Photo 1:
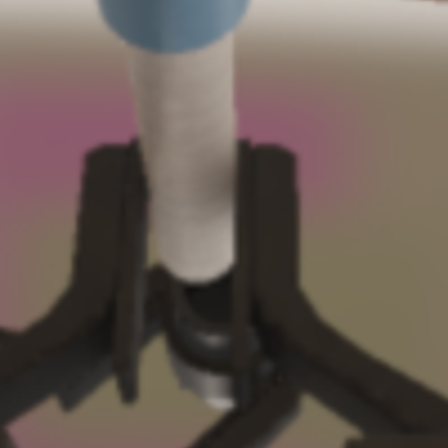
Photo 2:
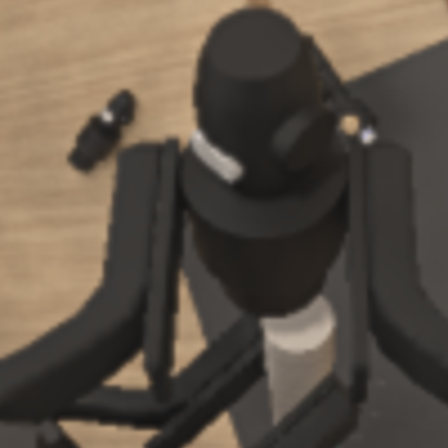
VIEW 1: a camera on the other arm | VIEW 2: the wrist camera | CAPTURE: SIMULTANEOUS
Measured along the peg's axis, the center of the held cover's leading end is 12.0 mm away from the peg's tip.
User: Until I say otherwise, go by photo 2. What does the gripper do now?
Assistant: Shift the held cover 2.9 mm right and 1.4 mm towards the camera. Then slide it straight on.
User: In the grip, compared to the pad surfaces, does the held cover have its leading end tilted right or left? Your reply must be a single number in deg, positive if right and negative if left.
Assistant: 0.0
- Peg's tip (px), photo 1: [198, 245]
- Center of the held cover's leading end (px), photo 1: [223, 288]
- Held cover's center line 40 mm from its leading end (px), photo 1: [227, 373]
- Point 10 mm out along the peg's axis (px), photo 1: [200, 274]
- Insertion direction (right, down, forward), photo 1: [-0.06, -0.60, -0.80]
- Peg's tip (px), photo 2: [297, 319]
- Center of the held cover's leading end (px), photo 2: [272, 271]
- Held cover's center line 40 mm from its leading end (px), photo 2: [256, 82]
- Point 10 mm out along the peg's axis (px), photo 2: [296, 286]
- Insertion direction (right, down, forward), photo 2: [0.07, 0.70, 0.71]
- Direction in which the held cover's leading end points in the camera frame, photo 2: [0.07, 0.70, 0.71]
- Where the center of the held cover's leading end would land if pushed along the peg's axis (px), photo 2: [276, 311]
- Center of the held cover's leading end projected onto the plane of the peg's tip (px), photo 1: [221, 254]
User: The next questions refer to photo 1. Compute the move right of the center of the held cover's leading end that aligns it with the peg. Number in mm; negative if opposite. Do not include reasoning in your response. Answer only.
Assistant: -2.8
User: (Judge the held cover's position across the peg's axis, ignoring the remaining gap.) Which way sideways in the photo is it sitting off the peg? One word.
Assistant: right
